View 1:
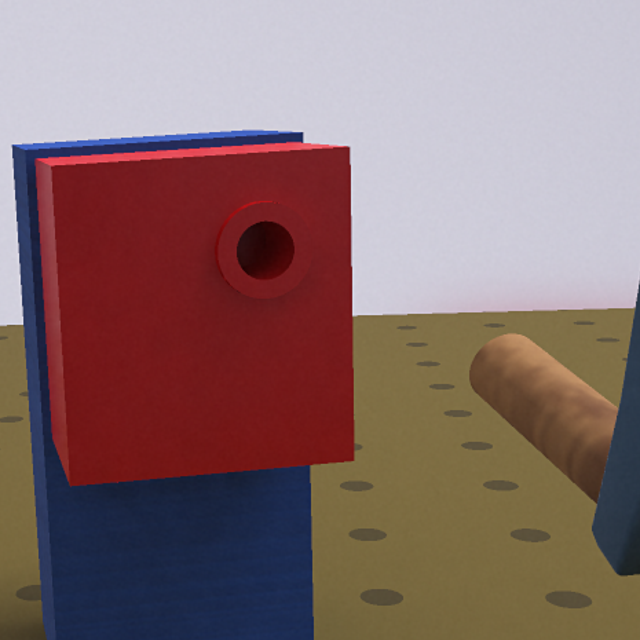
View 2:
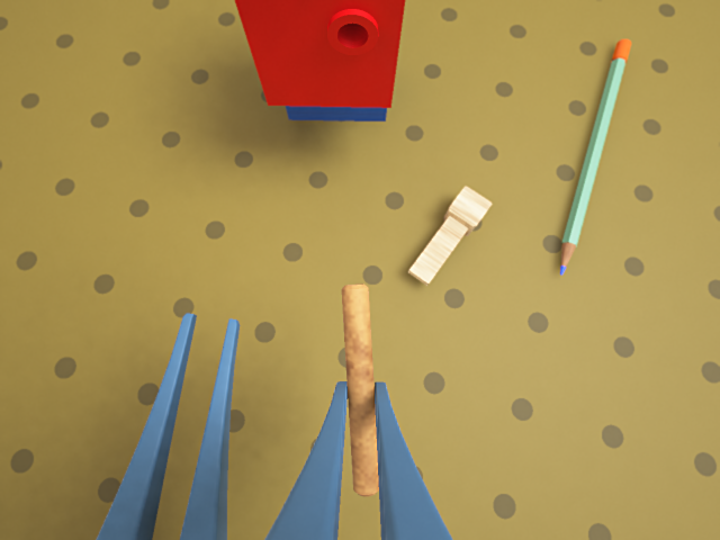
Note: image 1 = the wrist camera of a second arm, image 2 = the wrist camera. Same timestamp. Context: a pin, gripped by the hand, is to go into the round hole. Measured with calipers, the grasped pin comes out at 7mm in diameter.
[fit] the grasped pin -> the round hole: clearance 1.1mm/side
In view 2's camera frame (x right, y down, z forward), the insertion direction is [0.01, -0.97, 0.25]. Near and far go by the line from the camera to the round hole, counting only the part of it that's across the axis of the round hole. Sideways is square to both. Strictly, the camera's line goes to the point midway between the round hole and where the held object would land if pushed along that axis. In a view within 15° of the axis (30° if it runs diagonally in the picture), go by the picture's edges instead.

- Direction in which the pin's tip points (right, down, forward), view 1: [-0.19, -0.41, 0.89]
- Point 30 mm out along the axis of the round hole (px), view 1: (326, 275)
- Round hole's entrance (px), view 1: (265, 250)
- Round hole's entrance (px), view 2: (352, 36)
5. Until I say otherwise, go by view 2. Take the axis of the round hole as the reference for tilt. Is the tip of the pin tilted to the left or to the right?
The tip is tilted to the left.
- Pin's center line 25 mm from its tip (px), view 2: (360, 380)
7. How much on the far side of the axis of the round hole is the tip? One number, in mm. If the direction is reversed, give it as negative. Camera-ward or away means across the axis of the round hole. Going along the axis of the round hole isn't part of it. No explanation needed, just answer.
+2
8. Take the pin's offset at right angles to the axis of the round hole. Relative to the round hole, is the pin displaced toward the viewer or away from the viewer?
Away from the viewer
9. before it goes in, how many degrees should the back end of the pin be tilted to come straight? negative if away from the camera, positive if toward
+14.6°
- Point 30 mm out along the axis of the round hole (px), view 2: (350, 123)
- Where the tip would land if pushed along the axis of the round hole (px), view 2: (358, 42)
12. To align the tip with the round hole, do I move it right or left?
Left
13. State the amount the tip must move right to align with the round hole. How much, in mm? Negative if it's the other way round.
-2
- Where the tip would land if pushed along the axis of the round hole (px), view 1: (277, 265)
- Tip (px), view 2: (354, 284)
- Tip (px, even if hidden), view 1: (498, 362)
